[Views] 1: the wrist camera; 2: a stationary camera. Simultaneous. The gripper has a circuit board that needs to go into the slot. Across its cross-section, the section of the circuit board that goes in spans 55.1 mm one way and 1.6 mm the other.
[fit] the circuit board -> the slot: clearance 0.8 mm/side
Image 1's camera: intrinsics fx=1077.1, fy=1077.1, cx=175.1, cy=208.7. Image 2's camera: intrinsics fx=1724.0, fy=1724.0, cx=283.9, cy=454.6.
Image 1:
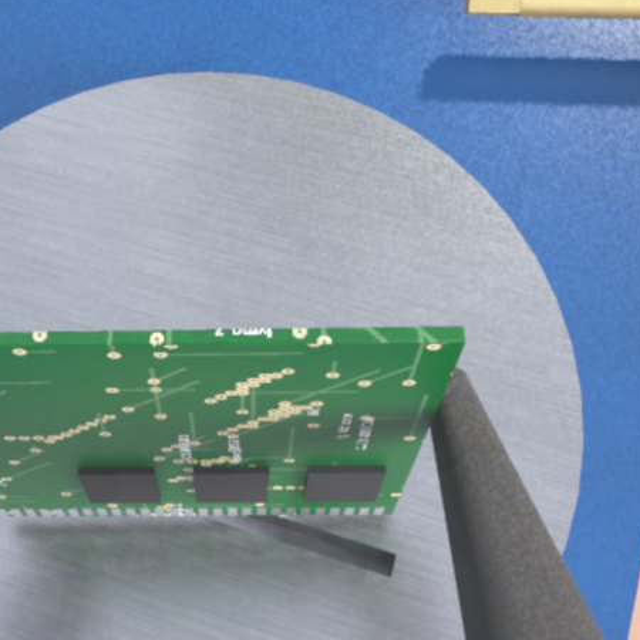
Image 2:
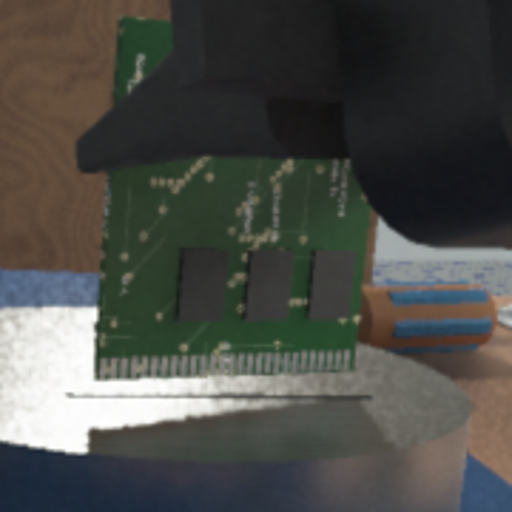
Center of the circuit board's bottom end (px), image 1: [192, 510]
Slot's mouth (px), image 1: [199, 502]
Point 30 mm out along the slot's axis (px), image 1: [182, 439]
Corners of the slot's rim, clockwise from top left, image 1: [25, 435], [396, 554], [390, 577], [16, 455]
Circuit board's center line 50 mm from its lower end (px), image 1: [172, 372]
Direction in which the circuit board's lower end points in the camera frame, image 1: [0.06, 0.52, 0.86]
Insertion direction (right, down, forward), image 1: [0.09, 0.49, 0.87]
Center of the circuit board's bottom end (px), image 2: [229, 375]
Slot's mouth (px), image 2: [223, 396]
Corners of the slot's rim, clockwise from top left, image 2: [62, 393], [369, 395], [376, 400], [66, 397]
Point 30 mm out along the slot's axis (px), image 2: [237, 227]
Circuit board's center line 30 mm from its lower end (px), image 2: [245, 203]
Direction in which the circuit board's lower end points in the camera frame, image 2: [-0.10, 0.97, 0.23]
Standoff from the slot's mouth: 4.3 mm
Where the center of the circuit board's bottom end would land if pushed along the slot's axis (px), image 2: [227, 399]
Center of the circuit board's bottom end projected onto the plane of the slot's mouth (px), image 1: [195, 517]
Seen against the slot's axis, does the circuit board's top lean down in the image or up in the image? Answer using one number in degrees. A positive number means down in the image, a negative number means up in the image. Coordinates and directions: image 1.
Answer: -2
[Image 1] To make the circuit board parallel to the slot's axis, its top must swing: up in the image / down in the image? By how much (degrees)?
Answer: Down, 2°
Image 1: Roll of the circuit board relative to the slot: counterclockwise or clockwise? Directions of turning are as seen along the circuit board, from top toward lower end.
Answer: Counterclockwise
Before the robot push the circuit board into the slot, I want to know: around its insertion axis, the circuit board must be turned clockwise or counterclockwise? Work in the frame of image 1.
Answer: Clockwise
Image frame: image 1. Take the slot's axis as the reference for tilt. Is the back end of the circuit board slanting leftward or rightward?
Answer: It slants rightward.
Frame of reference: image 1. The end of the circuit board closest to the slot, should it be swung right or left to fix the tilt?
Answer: It should be swung right.
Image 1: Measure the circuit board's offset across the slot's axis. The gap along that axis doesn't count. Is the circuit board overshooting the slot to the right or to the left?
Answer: left
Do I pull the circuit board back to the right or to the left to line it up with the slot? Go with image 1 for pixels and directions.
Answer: right
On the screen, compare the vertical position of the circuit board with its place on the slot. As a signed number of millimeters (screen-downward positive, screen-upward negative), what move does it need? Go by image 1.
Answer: -2.1 mm
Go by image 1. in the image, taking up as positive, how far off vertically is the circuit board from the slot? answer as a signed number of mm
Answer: -2.1 mm
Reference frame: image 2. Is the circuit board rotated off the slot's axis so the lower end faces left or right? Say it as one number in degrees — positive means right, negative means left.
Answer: -1
